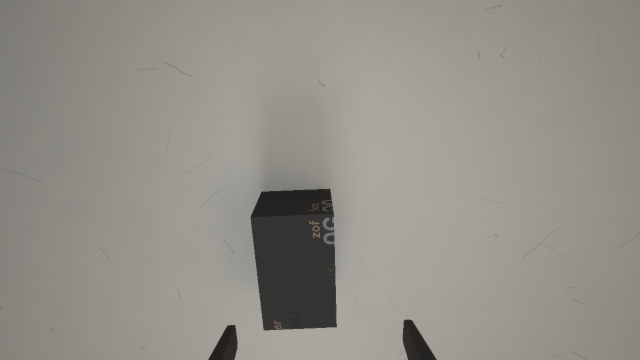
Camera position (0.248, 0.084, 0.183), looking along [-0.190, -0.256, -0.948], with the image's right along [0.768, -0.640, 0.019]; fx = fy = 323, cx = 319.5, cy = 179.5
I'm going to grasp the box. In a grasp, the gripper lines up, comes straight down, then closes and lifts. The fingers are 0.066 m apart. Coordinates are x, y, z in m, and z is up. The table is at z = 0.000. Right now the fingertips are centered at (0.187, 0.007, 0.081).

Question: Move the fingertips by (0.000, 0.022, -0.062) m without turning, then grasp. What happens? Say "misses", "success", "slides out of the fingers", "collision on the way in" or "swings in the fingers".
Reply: success
